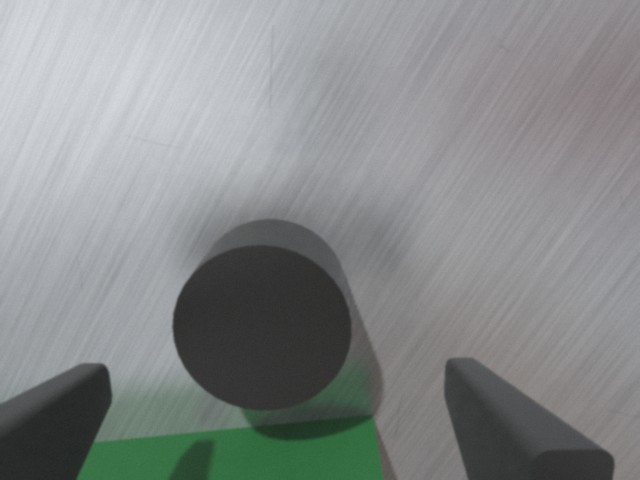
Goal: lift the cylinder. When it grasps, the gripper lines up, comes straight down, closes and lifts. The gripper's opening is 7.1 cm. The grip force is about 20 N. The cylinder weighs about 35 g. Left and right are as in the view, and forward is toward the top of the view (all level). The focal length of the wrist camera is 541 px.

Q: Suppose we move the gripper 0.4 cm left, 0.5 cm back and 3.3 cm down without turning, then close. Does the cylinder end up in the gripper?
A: Yes
